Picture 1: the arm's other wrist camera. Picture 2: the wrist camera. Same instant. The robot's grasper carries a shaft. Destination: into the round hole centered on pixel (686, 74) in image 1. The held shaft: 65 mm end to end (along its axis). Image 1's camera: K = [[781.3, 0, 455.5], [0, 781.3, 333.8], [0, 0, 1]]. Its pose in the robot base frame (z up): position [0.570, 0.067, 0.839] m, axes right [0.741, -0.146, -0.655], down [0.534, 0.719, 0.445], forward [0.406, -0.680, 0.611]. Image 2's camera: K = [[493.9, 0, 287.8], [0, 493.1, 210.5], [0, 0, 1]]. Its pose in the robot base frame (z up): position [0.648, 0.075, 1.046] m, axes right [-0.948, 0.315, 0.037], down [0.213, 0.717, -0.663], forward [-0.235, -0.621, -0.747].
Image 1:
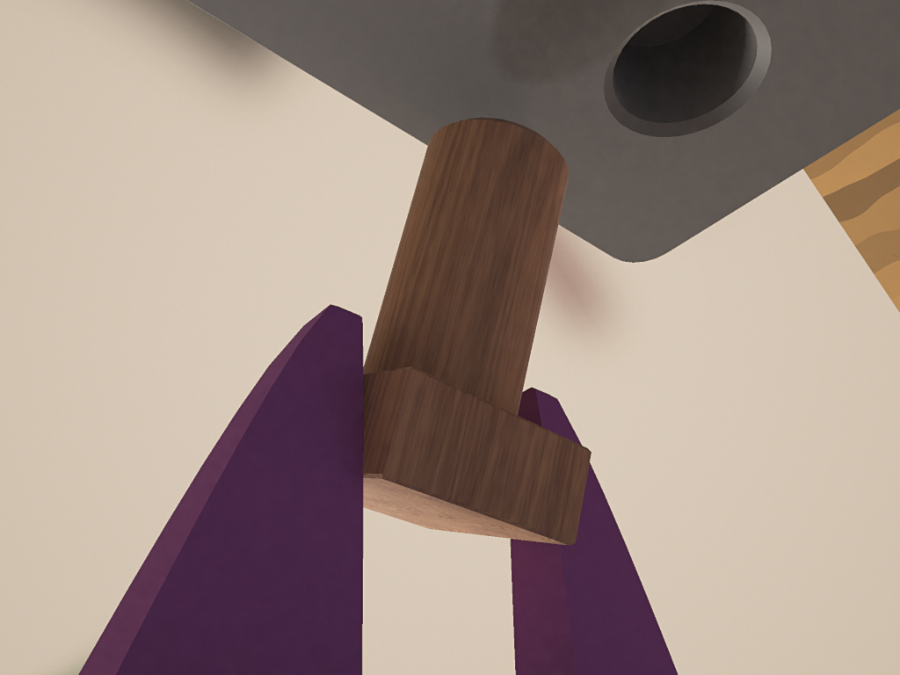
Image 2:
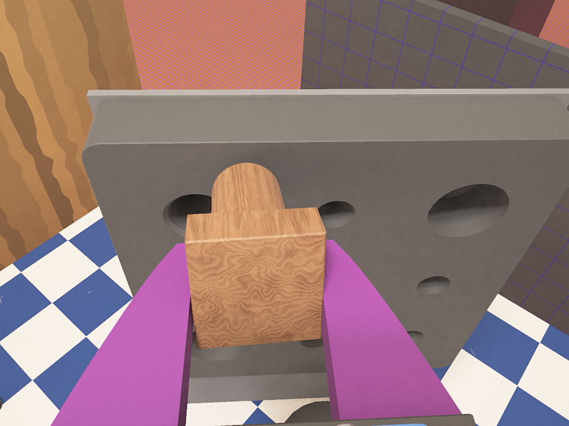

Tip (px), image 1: (499, 155)
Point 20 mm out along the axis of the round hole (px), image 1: (710, 150)
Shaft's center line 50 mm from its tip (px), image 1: (434, 414)
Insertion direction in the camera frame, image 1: [-0.05, -0.83, 0.55]
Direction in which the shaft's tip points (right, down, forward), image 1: [0.23, -0.91, 0.33]
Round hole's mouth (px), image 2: (197, 217)
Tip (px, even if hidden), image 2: (245, 192)
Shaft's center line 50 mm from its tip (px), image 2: (254, 263)
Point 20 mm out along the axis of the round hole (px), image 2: (194, 253)
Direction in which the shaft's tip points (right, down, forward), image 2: [-0.13, -0.46, 0.88]
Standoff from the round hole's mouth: 12.2 mm
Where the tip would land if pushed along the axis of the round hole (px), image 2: (245, 170)
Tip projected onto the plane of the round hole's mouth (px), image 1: (494, 110)
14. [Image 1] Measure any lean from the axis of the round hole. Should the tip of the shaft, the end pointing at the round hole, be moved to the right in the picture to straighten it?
No
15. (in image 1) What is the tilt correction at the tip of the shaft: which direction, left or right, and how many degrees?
Left, 20°
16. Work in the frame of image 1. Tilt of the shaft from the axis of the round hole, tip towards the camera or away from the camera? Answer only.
Towards
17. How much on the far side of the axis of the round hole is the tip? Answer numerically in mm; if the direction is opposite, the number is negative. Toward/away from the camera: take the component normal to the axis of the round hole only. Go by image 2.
-30.5
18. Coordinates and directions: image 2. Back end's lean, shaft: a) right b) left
a
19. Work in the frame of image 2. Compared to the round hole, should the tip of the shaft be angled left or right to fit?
Right.
